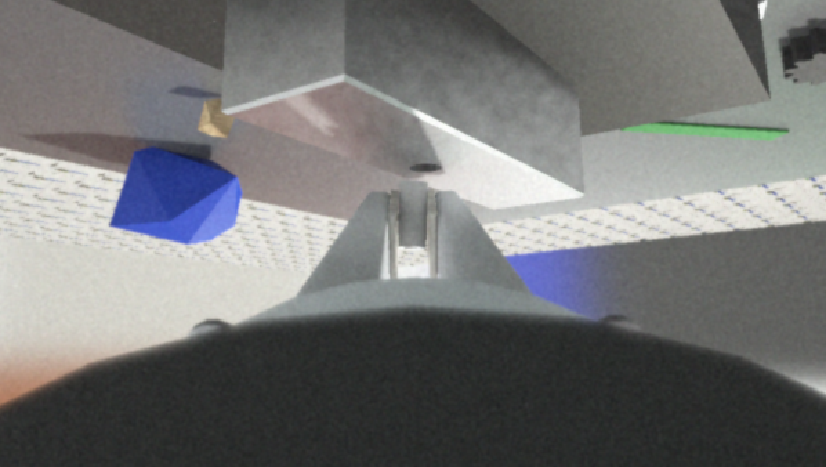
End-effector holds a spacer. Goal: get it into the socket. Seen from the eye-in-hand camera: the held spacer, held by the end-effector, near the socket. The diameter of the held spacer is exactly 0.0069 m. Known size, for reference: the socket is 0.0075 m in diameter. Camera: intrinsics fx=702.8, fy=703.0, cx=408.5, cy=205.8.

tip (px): [413, 182]
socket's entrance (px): [425, 168]
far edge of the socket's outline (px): [425, 172]
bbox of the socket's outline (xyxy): [409, 163, 441, 172]
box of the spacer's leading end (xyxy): [399, 180, 427, 185]
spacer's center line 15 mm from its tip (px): [412, 243]
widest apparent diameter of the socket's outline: 32 px
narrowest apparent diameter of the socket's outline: 8 px
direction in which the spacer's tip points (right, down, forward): [0.03, -0.99, 0.14]
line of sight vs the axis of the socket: 75 deg
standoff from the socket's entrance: 1.6 mm
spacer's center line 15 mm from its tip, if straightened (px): [414, 243]
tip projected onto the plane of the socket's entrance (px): [413, 176]
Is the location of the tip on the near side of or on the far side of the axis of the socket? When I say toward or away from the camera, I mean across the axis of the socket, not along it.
far side
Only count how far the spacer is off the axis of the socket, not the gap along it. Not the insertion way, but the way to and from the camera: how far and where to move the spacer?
7.9 mm closer to the camera
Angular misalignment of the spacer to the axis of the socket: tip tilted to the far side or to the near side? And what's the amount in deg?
near side, 4 deg
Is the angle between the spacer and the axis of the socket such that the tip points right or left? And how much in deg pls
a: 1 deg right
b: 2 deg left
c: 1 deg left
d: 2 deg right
d
